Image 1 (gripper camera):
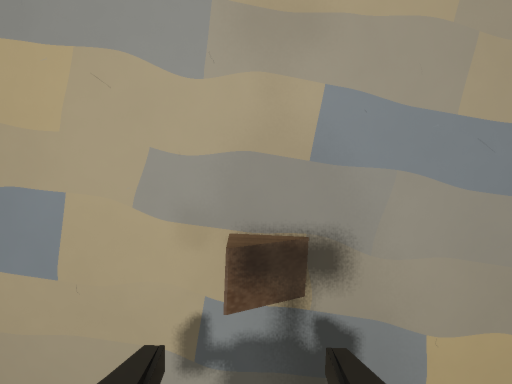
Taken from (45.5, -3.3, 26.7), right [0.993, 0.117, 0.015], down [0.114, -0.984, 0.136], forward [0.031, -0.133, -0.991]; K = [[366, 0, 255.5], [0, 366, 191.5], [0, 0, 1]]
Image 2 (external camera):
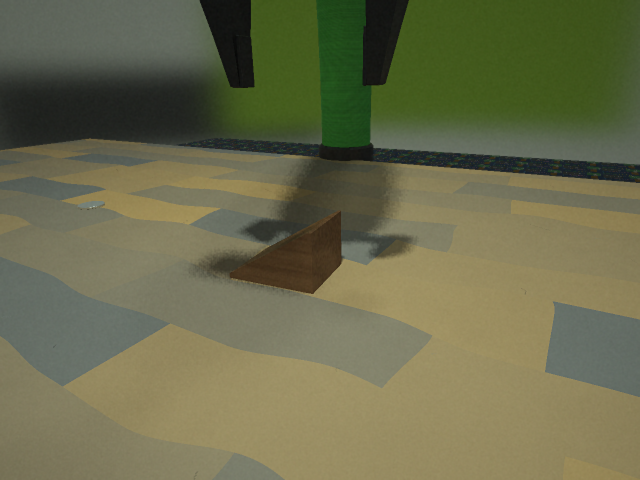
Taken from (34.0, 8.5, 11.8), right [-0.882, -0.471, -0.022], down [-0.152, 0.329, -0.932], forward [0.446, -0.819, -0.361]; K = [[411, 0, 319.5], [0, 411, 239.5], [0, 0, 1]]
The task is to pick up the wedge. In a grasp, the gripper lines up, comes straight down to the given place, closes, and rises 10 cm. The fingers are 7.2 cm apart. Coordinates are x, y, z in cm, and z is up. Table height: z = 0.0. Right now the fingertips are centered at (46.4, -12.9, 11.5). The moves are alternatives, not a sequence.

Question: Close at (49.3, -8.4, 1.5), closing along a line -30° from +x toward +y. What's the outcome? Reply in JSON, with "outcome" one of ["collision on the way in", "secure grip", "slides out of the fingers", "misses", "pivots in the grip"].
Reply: {"outcome": "misses"}

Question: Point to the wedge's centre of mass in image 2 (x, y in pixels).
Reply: (297, 254)

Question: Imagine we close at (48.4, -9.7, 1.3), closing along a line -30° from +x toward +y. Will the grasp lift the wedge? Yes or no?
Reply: No
